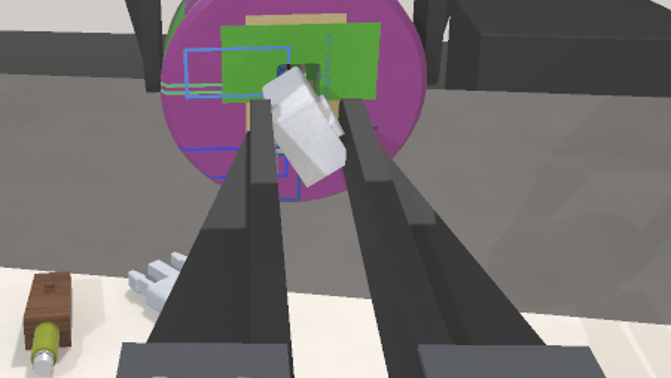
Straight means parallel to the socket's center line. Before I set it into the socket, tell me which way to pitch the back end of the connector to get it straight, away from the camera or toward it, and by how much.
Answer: Away from the camera by 9°

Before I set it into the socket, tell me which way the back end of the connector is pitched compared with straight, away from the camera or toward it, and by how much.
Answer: Toward the camera by 9°

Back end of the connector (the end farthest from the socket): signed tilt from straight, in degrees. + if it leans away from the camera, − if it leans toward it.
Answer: -9°

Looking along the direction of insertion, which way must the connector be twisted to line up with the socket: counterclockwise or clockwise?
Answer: clockwise

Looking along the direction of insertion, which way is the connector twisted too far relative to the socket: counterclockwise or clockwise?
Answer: counterclockwise

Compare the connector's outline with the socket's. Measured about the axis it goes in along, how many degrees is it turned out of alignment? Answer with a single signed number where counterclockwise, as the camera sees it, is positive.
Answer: +32 degrees

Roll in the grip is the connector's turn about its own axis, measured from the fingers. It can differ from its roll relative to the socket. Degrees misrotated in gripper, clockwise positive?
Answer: -32°

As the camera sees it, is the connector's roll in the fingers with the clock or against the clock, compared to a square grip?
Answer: against the clock

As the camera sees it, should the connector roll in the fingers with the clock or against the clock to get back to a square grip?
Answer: with the clock

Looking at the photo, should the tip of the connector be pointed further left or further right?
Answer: It should be pointed further right.

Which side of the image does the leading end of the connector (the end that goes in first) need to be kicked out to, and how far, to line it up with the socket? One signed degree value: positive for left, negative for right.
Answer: -2°

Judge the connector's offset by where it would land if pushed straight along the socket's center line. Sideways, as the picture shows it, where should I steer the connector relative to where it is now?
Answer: Further right

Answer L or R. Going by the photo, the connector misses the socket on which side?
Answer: L

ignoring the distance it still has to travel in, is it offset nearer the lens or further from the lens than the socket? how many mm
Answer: nearer the lens, 2.0 mm

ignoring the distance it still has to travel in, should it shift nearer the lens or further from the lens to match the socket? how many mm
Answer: further from the lens, 2.0 mm

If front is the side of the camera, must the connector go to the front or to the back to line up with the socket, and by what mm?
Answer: To the back, 2.0 mm.
